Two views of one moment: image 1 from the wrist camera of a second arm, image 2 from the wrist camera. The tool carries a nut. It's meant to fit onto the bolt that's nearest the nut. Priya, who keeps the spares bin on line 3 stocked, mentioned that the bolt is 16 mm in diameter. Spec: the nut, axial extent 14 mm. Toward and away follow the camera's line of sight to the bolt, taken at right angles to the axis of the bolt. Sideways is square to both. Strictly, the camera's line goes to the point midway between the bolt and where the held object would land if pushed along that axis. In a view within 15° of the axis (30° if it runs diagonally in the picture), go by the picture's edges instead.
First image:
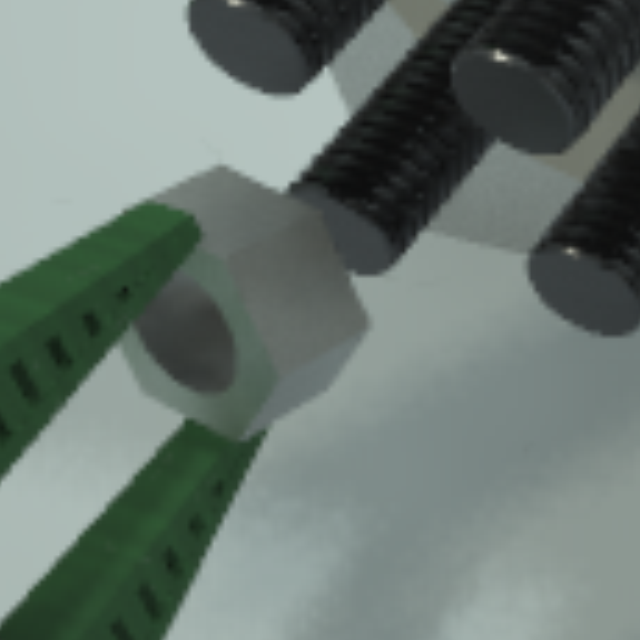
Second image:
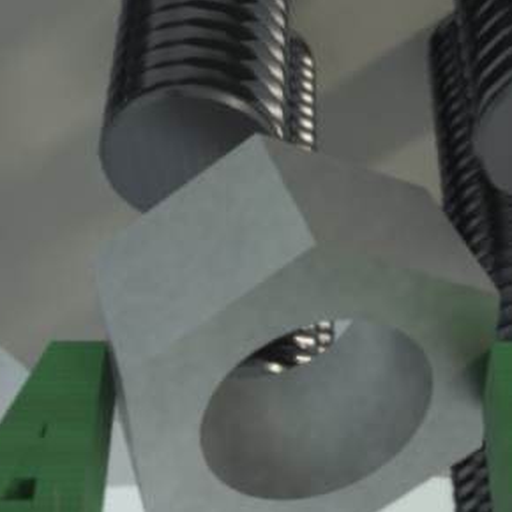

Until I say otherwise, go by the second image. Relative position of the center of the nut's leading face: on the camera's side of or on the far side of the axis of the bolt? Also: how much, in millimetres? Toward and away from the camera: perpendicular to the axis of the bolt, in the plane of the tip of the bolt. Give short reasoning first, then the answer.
The second image: leading end at [265, 296], bolt at [193, 165]
The first image: leading end at [277, 277], bolt at [335, 234]
Let g be the gap along the axis, d the offset away from the second image's camera, and s the offset to the right in the second image
s ≈ 6.3 mm
In the second image it looks 9.4 mm out along the axis: 0.68 g + 0.73 d - 0.04 s = 9.4
In the first image it looks 7.8 mm out along the axis: 0.88 g - 0.25 d - 0.41 s = 7.8
Solving: g = 12.3 mm, d = 1.8 mm
Answer: 1.8 mm to the far side
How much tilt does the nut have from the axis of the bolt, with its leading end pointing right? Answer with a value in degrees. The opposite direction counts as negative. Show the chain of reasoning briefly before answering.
Leading end at [265, 296]
10 mm back along its center line: [303, 381]
If it were straight, that would be at [262, 401]
The difference has a component of 38.9 px right
At about 13.94 px/mm, that's 38.9 / 13.94 = 2.8 mm
Its rear end leans asin(2.8 / 10) = 16° that way, so its leading end points left
Answer: -16
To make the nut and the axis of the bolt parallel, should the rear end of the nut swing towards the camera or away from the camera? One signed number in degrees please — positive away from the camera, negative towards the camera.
+11
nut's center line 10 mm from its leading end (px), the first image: [207, 314]
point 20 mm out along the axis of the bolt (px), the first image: [235, 352]
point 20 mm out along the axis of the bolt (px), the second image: [176, 357]
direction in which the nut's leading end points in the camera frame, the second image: [-0.28, -0.64, 0.71]
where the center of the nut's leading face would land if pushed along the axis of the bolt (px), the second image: [268, 185]
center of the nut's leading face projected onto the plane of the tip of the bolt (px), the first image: [338, 205]
